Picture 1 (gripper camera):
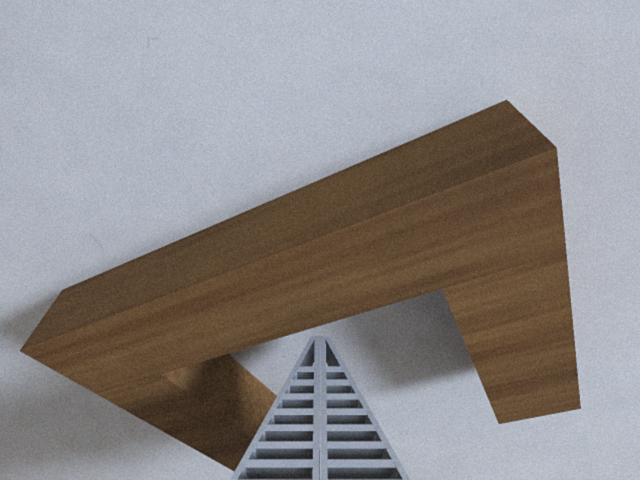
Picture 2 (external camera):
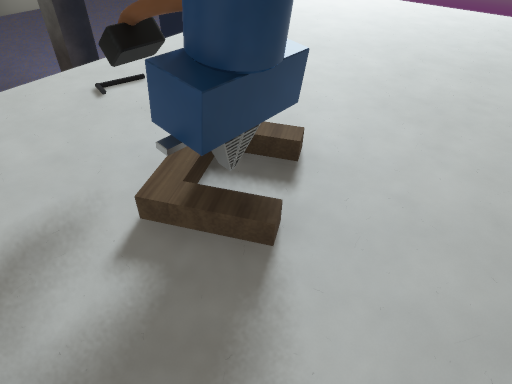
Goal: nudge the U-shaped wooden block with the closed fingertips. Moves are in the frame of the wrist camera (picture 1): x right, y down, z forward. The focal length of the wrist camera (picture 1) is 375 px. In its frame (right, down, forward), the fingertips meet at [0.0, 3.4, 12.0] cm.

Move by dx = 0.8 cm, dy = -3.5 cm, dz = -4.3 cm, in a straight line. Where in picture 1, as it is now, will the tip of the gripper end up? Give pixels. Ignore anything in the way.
[358, 235]

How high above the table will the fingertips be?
2.3 cm

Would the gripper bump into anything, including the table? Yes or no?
Yes

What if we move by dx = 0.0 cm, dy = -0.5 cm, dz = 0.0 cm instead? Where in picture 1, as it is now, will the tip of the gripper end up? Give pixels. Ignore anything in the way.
[320, 331]

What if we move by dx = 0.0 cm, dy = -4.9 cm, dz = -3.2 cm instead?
[320, 178]

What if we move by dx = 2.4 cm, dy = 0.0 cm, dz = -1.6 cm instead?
[407, 363]
